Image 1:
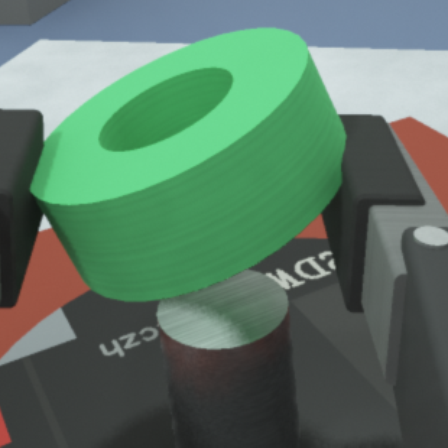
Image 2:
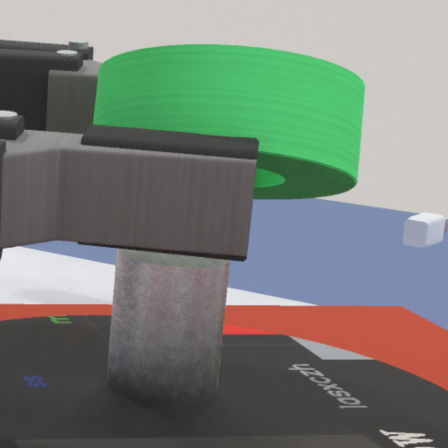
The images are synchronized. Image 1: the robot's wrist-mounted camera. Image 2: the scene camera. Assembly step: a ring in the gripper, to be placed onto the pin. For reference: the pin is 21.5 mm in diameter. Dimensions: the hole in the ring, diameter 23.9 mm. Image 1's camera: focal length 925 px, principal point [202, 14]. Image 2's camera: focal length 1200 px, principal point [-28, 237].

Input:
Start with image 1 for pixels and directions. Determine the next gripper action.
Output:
Swing the ring's back end 19° to the right, pivoting on its bottom. Shift the ring 7 mm nearer to the camera. Then push it straight on.
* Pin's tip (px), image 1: [222, 305]
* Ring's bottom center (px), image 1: [211, 197]
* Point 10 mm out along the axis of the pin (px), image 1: [216, 252]
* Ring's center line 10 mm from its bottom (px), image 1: [186, 148]
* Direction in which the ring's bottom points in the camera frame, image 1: [0.42, 0.86, 0.29]
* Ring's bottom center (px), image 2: [219, 175]
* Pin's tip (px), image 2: [173, 254]
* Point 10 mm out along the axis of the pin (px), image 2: [177, 202]
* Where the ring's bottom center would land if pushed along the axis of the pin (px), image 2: [211, 258]
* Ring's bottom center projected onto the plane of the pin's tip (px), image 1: [221, 279]
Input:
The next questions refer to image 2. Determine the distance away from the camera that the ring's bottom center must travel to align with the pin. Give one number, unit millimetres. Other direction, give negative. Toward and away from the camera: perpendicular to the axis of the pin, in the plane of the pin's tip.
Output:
0
